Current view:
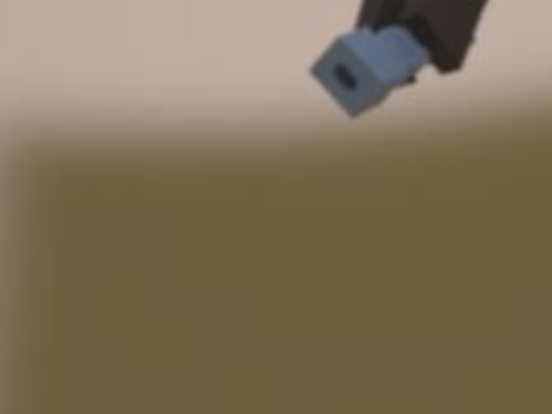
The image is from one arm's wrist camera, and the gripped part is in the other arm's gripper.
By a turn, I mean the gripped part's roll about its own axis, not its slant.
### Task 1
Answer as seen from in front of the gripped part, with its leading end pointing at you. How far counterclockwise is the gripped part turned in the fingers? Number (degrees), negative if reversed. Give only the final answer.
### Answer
27

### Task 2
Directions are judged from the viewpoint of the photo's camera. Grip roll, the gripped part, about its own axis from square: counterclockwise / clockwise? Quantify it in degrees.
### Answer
Counterclockwise, 27°

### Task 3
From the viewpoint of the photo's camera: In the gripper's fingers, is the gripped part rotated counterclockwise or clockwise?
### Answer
Counterclockwise

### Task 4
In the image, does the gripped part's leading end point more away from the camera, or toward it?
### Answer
Toward
